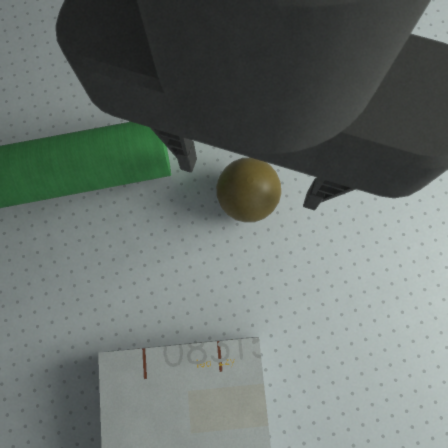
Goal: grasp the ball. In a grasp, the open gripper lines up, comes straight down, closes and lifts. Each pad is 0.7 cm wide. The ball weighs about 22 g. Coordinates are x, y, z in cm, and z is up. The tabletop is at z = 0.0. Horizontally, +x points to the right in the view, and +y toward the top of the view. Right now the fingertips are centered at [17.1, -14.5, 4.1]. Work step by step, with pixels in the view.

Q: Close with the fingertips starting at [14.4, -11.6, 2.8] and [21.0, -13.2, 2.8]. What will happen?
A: Open fingertips: [204, 145] and [310, 168]
Their height above the table: 2.8 cm
Way in: clear.
The fingers overlap it by 0.5 cm from their tips.
They meet a corner or a slope.
That's too steep for friction to hold.
Answer: It slips out as the fingers close.
